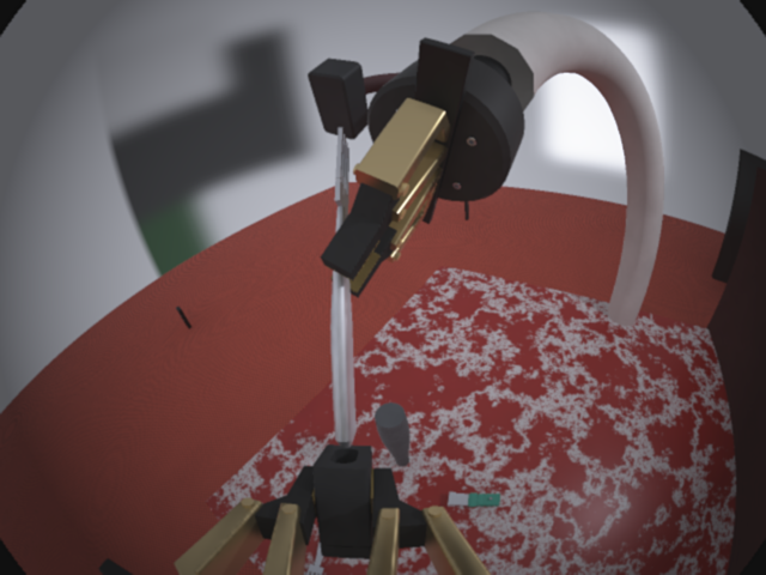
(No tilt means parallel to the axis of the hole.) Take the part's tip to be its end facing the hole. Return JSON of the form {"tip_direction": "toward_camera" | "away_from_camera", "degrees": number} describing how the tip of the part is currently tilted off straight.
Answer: {"tip_direction": "away_from_camera", "degrees": 6}
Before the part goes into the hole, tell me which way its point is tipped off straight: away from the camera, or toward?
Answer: Away
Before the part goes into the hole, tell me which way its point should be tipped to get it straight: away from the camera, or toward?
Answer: Toward
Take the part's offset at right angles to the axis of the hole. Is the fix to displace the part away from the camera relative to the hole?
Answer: No
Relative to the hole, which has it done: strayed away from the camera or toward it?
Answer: away
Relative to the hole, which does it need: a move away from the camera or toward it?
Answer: toward
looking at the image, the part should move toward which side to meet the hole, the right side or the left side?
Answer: the left side
